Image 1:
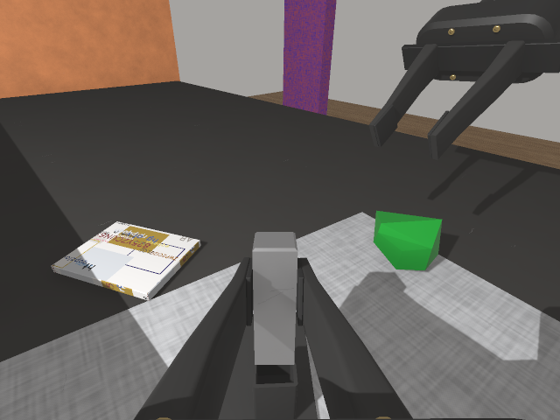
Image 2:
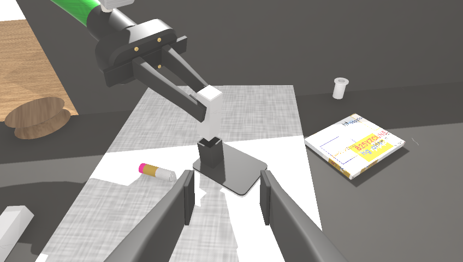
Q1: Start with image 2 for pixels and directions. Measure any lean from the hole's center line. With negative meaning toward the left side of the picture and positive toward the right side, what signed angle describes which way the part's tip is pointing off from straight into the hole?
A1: -7°
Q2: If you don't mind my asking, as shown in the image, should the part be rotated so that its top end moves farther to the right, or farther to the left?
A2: Its top end should move 7° farther to the left.
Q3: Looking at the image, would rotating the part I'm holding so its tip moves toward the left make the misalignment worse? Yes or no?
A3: Yes
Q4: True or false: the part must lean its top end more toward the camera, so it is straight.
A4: False
